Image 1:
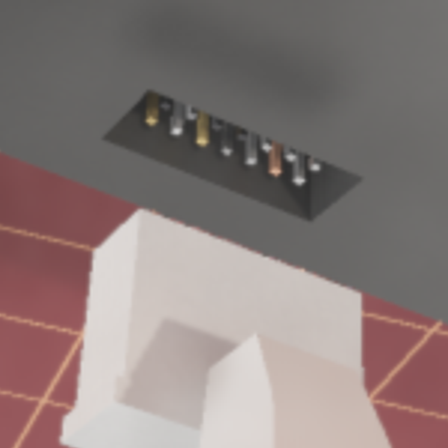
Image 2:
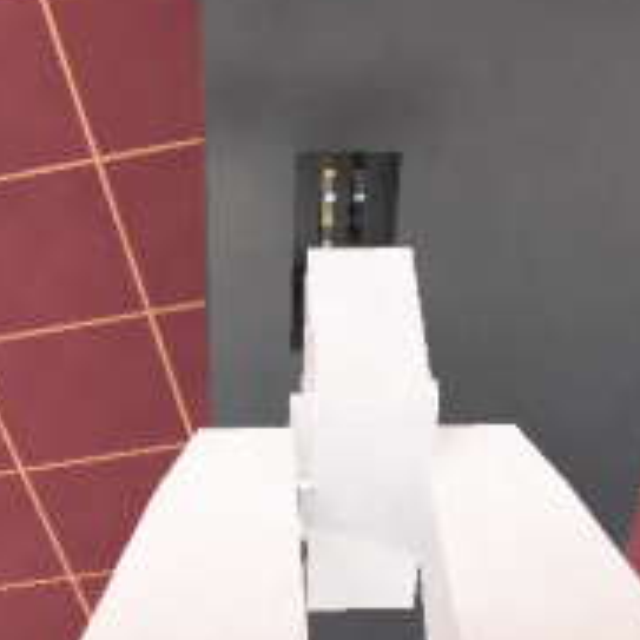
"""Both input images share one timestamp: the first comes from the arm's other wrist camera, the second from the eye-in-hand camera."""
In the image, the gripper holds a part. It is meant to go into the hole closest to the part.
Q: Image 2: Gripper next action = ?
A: It's lined up and straight, so guide it straight in.
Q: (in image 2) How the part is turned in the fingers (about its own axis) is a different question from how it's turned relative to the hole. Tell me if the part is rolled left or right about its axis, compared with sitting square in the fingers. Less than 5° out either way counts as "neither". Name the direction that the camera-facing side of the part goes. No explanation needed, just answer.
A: neither
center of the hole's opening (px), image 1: [233, 158]
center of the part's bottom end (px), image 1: [228, 269]
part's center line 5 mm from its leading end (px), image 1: [225, 325]
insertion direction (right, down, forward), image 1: [0.08, -0.72, 0.69]
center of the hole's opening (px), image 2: [343, 256]
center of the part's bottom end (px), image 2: [352, 348]
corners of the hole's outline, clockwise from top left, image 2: [295, 152], [401, 151], [385, 350], [290, 351]
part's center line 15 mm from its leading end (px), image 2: [366, 495]
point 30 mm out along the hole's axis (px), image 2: [371, 540]
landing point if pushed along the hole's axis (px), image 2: [343, 256]
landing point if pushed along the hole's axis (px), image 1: [233, 158]
